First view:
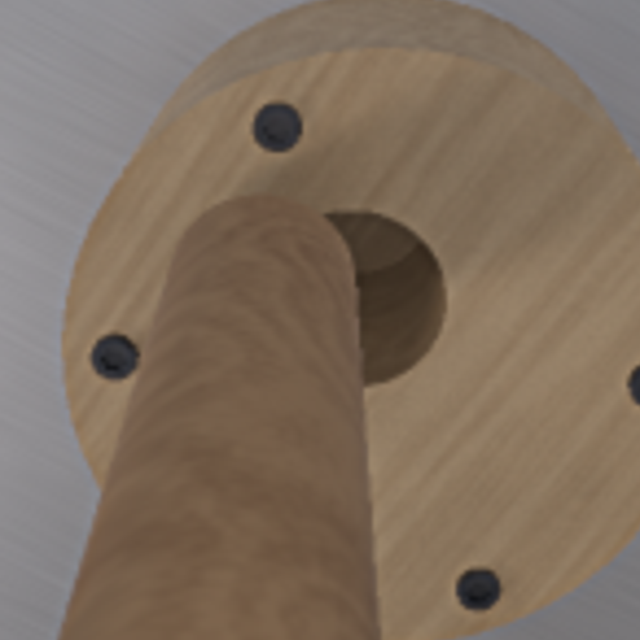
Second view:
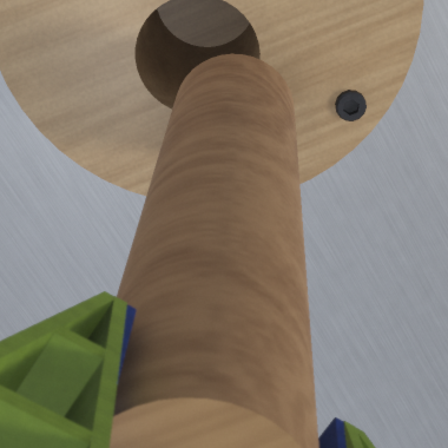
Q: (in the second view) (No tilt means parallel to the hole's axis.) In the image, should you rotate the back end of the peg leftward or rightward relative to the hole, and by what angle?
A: Rightward, 1.7°
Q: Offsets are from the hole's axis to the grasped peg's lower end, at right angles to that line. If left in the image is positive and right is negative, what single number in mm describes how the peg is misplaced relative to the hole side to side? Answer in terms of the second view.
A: -9 mm
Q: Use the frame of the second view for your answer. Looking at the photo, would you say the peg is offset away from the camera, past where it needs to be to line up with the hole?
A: Yes
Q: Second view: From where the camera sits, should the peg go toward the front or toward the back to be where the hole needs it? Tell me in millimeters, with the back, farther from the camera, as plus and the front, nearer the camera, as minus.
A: -9 mm
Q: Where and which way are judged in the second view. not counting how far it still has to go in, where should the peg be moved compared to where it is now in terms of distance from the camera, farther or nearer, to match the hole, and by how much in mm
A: nearer, 9 mm
